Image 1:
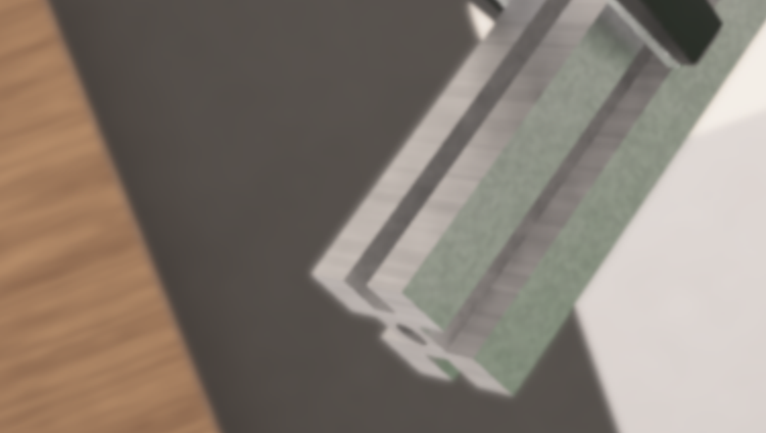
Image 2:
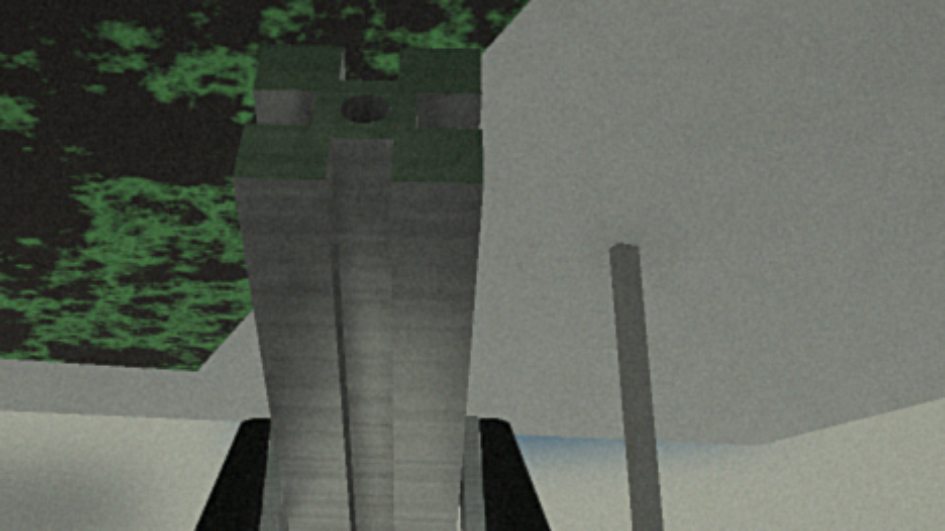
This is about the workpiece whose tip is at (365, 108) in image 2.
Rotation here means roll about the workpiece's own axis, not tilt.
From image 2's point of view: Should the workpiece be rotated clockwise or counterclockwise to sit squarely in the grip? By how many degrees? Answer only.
2.1° counterclockwise
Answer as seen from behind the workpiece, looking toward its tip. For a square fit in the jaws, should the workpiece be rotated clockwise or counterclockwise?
Clockwise
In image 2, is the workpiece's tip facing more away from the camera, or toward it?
Toward
